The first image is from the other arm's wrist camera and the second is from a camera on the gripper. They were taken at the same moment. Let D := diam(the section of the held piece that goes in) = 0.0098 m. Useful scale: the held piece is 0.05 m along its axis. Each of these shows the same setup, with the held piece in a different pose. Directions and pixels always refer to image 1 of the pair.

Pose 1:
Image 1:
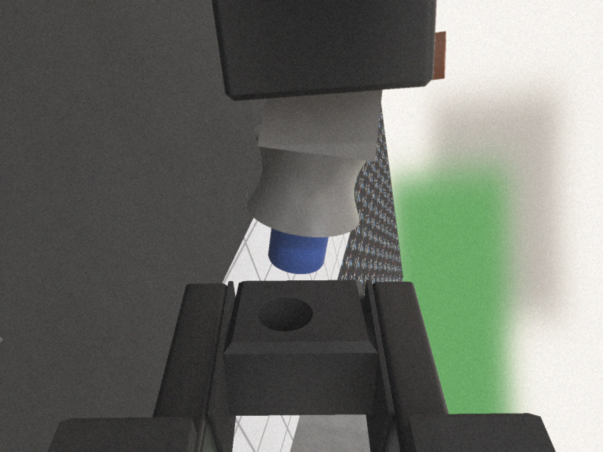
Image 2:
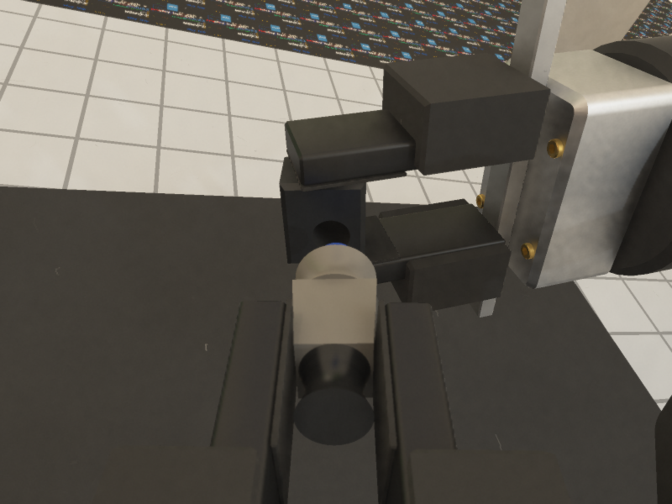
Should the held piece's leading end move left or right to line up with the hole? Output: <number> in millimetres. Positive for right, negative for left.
-2
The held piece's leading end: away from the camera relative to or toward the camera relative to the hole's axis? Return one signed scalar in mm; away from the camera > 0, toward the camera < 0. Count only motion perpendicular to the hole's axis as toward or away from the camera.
-2
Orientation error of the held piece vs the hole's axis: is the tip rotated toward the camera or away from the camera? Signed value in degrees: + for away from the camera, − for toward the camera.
0

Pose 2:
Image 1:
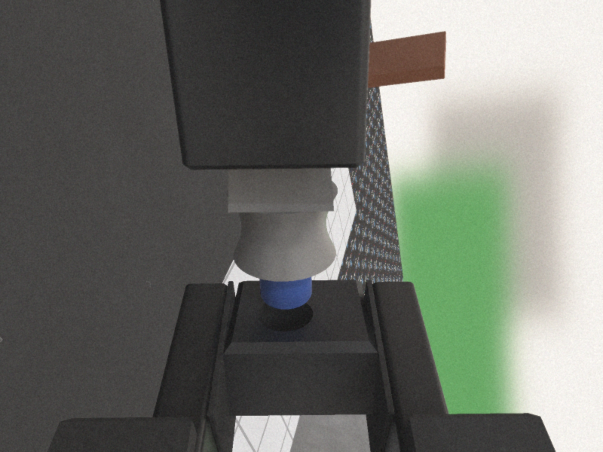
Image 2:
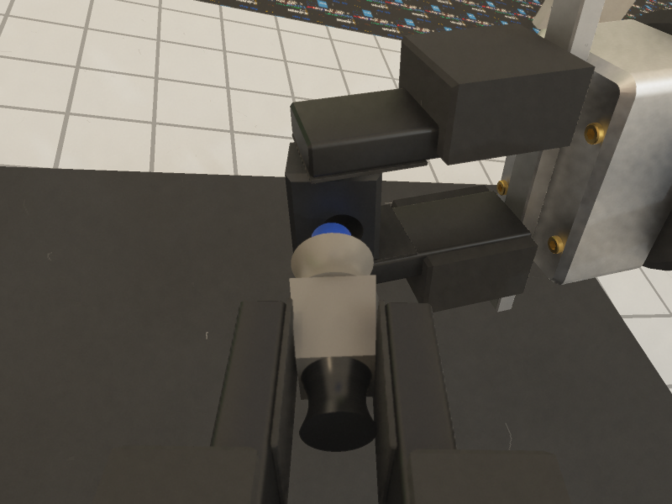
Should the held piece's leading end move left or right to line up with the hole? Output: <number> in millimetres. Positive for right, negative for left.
0
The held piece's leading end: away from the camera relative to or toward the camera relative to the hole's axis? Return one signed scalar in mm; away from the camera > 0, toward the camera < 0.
3
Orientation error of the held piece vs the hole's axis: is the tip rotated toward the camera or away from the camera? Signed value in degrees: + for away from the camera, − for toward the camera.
2

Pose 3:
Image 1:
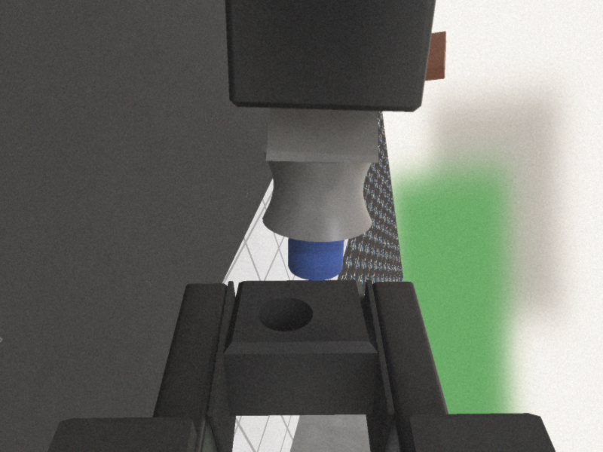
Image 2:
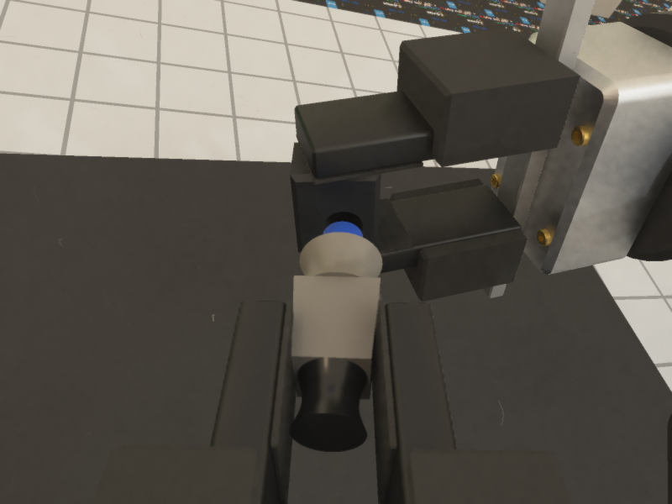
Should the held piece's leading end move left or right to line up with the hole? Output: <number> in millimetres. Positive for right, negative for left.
-6
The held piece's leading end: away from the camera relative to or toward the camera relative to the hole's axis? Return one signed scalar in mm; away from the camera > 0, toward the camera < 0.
0
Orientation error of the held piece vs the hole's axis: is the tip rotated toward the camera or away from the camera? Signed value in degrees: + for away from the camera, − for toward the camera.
-3

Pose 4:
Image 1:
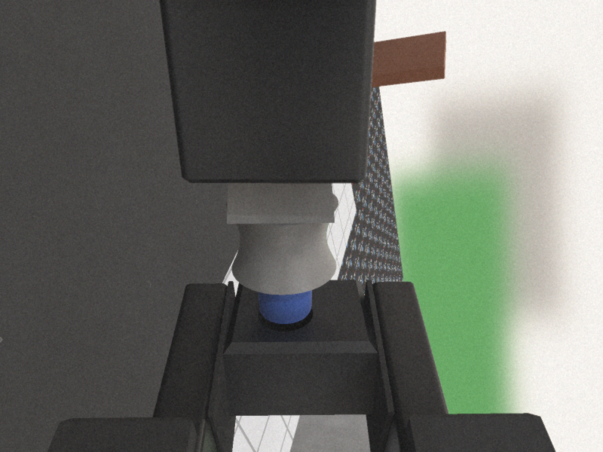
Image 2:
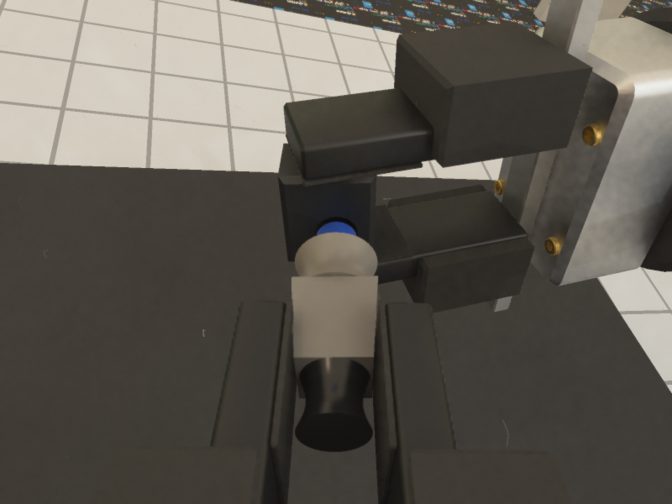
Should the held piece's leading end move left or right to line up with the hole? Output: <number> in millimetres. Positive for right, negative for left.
0
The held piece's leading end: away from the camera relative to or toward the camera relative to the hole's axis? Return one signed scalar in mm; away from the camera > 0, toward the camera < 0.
0
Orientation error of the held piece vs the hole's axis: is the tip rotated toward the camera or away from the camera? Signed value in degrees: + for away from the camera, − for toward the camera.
0
